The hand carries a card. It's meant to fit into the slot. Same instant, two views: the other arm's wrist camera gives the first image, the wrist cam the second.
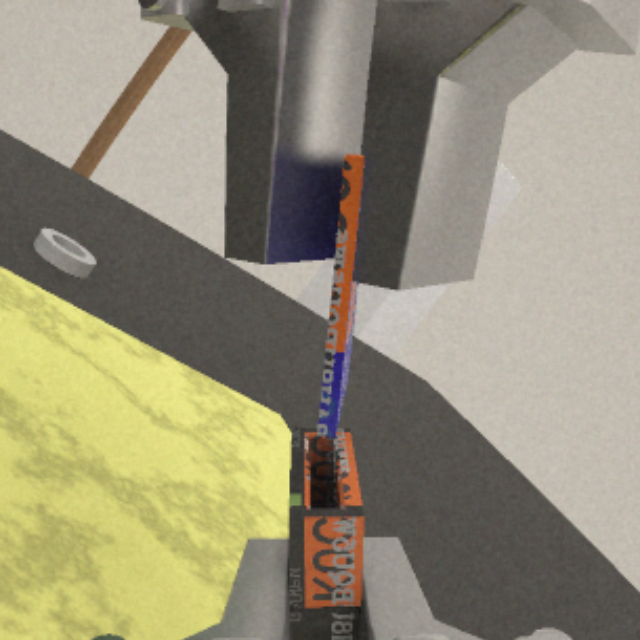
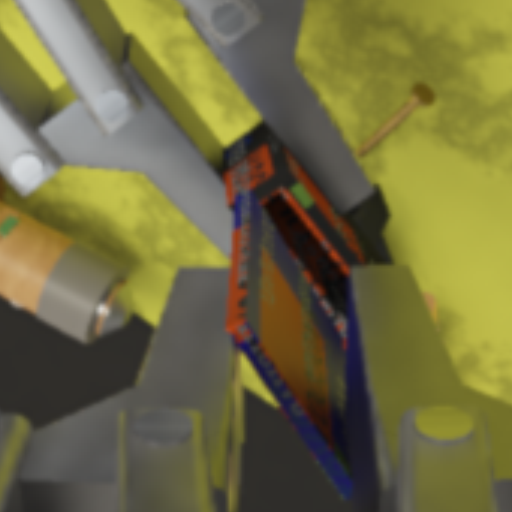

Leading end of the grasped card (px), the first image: (334, 406)
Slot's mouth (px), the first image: (323, 466)
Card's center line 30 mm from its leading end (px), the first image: (358, 172)
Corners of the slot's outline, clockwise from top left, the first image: (308, 434), (333, 433), (341, 507), (310, 507)
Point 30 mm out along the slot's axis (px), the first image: (322, 260)
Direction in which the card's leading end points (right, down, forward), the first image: [-0.09, 0.95, 0.30]
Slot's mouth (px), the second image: (325, 271)
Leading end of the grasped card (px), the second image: (291, 268)
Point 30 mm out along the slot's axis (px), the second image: (356, 376)
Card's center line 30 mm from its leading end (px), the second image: (297, 405)
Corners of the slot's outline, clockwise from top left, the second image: (256, 209), (281, 192), (390, 329), (366, 346)
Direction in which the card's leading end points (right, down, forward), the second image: [0.00, -0.31, 0.95]
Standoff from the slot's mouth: 12.1 mm
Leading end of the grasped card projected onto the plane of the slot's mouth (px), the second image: (283, 233)
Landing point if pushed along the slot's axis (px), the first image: (333, 490)
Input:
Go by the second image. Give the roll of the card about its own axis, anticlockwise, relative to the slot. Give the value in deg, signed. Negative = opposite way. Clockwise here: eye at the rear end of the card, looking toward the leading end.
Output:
-7
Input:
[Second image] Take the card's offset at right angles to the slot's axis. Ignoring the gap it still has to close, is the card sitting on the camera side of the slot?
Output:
Yes
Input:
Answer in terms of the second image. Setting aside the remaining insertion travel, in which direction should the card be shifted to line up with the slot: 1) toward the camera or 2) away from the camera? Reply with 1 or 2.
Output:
2
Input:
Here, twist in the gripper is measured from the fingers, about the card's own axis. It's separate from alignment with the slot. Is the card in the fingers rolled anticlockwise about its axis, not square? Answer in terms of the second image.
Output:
Yes
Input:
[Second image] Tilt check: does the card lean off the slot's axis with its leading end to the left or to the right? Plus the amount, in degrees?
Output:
Right, 5 degrees
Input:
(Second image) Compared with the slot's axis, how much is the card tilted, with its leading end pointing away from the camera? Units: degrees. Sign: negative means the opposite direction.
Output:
-3
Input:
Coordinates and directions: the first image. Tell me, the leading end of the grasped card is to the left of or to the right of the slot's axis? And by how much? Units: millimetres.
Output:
Right, 1.5 mm
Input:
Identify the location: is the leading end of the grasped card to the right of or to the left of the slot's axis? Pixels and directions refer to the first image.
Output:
Right
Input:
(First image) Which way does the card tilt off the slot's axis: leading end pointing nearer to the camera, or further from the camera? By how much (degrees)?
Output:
Nearer, 1 degree
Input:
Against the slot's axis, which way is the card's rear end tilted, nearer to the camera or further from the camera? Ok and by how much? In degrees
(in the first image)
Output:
Further, 1 degree
